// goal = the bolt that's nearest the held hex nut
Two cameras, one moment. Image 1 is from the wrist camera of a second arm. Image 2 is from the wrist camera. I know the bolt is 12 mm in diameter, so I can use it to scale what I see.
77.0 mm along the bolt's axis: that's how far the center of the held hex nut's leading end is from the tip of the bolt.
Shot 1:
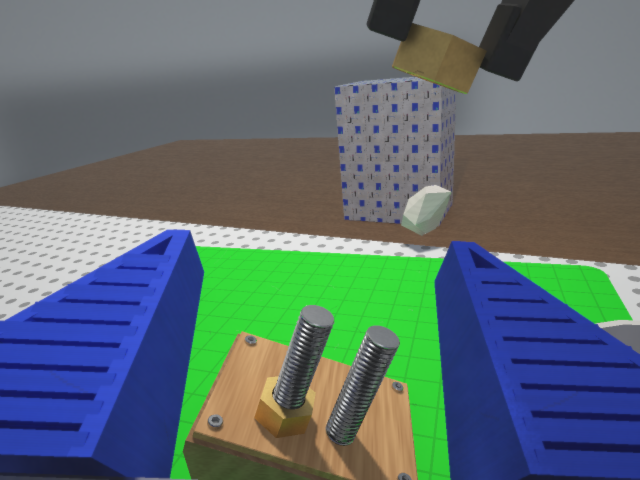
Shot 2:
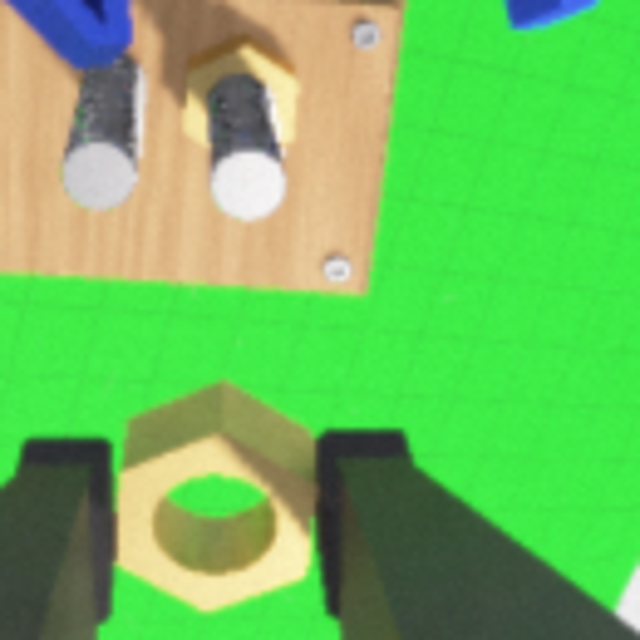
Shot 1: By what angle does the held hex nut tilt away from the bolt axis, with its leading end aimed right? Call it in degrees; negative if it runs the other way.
-1
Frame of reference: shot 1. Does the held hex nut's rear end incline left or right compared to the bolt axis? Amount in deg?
1° right
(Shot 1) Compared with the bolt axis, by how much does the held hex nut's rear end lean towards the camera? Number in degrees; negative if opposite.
-1
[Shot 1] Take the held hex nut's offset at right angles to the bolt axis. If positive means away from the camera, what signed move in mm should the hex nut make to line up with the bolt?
-1.5 mm
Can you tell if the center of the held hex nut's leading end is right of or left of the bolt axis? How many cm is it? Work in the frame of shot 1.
0.59 cm right
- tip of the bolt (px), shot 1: (318, 314)
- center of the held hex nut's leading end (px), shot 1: (427, 80)
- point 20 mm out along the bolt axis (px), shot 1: (336, 263)
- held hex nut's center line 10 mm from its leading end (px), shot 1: (444, 39)
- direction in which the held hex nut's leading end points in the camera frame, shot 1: [-0.32, 0.86, 0.40]
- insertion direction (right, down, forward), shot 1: [-0.29, 0.86, 0.42]
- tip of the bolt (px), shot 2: (248, 185)
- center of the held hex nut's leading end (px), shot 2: (216, 467)
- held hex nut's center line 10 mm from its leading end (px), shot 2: (215, 524)
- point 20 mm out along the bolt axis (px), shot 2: (253, 239)
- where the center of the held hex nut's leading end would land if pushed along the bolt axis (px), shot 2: (208, 188)
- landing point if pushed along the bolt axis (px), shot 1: (335, 318)
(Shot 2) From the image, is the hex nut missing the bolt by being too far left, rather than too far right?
Yes
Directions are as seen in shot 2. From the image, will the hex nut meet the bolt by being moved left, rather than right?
No
